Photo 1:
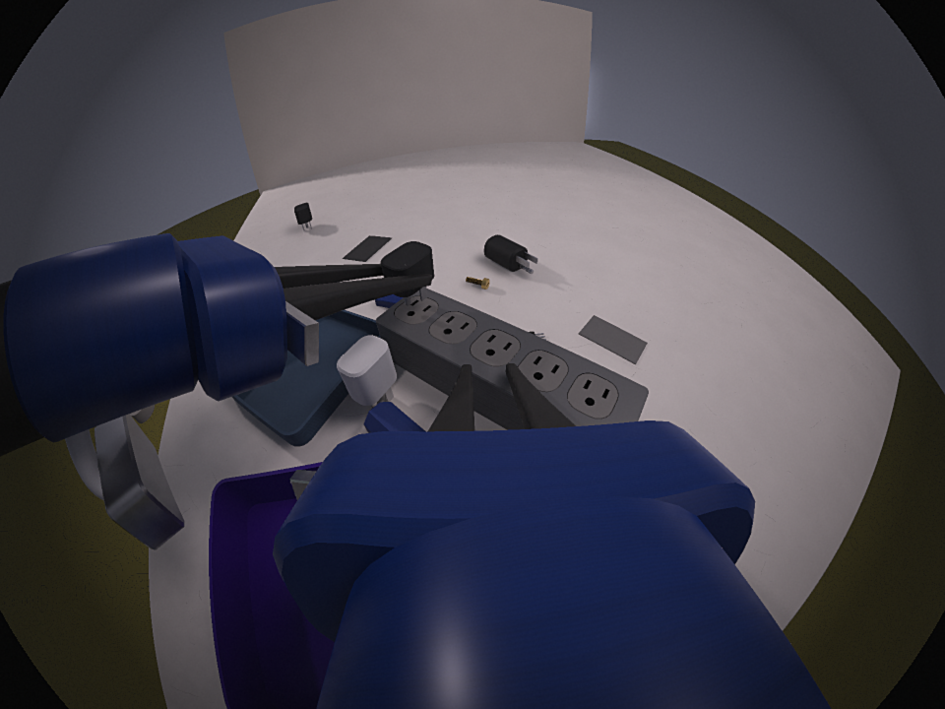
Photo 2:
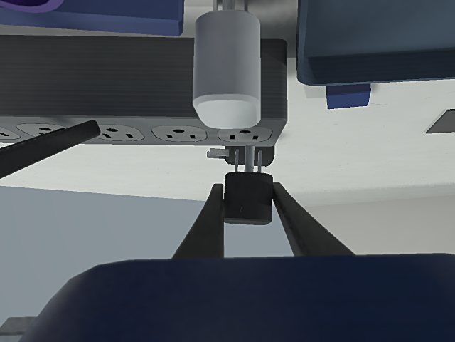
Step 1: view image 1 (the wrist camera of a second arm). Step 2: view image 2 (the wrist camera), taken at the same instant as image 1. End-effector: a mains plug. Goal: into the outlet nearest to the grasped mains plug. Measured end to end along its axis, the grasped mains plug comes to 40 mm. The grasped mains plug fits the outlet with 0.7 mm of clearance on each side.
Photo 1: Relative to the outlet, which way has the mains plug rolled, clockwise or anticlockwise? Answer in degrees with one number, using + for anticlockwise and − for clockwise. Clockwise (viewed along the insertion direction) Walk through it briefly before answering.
Across its leading end, its midline runs from [405, 305] to [420, 293]
Matched to the outlet, that would run from [405, 305] to [420, 293]
So it's rolled about 0°
Answer: 0
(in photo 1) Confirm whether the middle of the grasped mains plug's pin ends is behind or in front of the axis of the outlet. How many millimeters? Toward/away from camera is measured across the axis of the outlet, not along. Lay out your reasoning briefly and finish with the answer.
Photo 1: leading end at [413, 299], outlet at [416, 309]
Photo 2: leading end at [249, 148], outlet at [244, 134]
Let g be the gap along the axis, d the offset away from photo 1's camera, and s the offset to the right in photo 1
s ≈ -0.8 mm
In photo 1 it looks 7.4 mm out along the axis: 0.78 g + 0.62 d = 7.4
In photo 2 it looks 2.6 mm across the axis (right is positive): 0.72 d - 0.69 s = 2.6
Solving: g = 7.2 mm, d = 2.8 mm
Answer: behind, 2.8 mm
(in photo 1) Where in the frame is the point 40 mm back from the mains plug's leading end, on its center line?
[406, 254]
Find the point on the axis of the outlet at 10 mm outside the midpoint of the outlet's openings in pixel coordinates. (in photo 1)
[414, 298]
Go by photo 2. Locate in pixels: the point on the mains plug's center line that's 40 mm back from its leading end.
[246, 222]
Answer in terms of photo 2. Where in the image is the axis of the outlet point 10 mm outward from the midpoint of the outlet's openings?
[244, 152]
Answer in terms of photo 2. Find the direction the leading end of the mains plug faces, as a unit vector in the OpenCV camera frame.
[0.05, -0.98, 0.20]
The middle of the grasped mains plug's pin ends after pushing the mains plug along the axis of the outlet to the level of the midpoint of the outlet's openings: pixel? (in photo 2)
[249, 135]
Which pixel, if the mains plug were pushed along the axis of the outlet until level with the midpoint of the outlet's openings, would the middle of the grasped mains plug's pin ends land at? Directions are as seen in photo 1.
[414, 307]
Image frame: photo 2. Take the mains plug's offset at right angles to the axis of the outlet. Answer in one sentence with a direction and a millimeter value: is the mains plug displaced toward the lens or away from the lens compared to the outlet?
It is displaced 1.4 mm away from the lens.
